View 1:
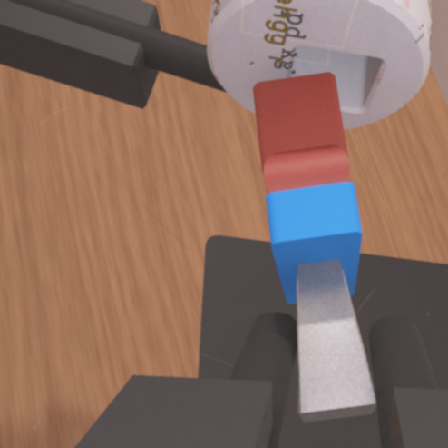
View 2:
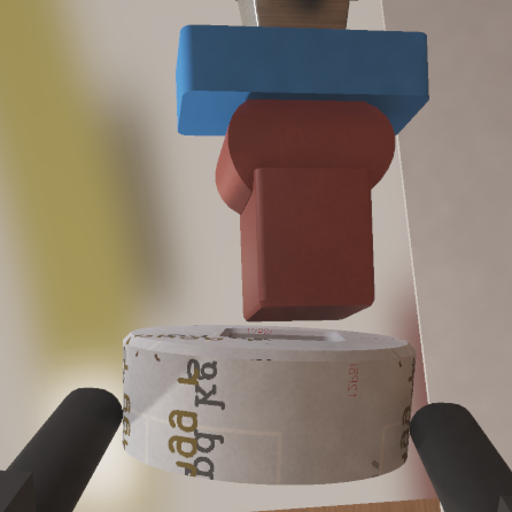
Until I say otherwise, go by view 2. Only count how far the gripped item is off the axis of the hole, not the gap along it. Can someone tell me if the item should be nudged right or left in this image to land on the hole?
It should be nudged left.
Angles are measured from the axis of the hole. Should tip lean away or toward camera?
away
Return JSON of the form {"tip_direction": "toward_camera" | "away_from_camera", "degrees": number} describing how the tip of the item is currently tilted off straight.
{"tip_direction": "toward_camera", "degrees": 11}
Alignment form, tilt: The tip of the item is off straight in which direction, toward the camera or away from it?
The tip is off straight by 11° toward the camera.
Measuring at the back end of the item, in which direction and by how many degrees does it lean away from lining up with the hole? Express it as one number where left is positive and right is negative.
+5°
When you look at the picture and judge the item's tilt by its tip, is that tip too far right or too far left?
The tip is too far right.
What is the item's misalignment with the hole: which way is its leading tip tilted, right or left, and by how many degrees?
Right, 5 degrees
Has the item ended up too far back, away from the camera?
No
